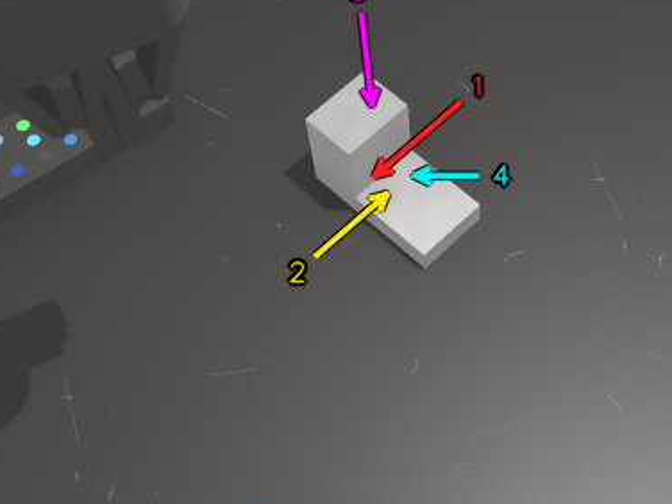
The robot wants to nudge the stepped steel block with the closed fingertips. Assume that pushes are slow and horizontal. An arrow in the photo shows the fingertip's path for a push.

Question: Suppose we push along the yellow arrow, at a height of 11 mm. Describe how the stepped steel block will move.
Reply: It slides, and turns counterclockwise by about 25° (seen from above).
